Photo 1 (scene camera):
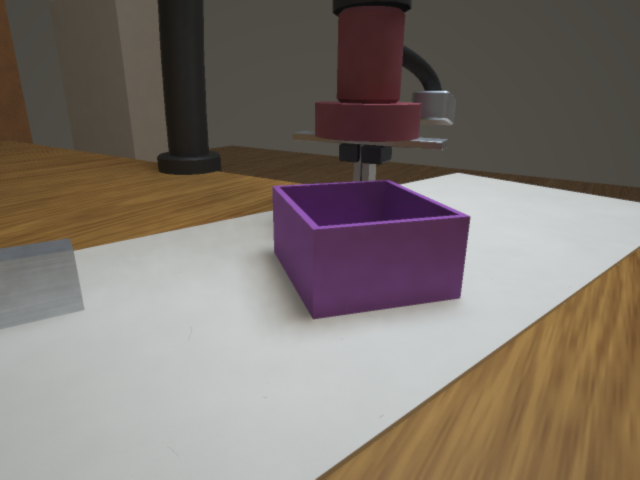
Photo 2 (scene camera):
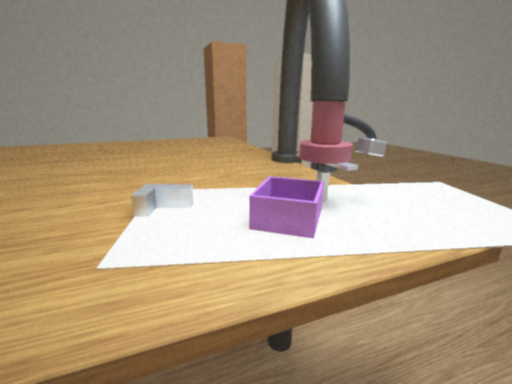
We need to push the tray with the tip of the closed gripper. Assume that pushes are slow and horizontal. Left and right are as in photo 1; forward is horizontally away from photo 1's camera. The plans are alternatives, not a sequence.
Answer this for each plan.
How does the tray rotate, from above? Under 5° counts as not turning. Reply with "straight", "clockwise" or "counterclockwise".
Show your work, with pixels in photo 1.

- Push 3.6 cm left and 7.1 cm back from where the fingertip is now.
Center of mass: [357, 245]
Path: [362, 224] to [319, 253]
Looking along the push, its line passes 3.1 cm right of the center of mass.
Pushing on the right turns it counterclockwise.
Answer: counterclockwise

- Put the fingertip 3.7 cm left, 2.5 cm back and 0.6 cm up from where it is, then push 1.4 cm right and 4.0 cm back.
Center of mass: [357, 245]
Path: [319, 225] to [339, 242]
The line of the push goes through the center of mass.
That leaves almost no lever to turn it.
Answer: straight

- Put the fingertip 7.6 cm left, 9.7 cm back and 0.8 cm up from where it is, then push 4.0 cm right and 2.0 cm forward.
Center of mass: [357, 245]
Path: [257, 255] to [321, 245]
Looking along the push, its line passes 2.4 cm left of the center of mass.
Pushing on the left turns it clockwise.
Answer: clockwise
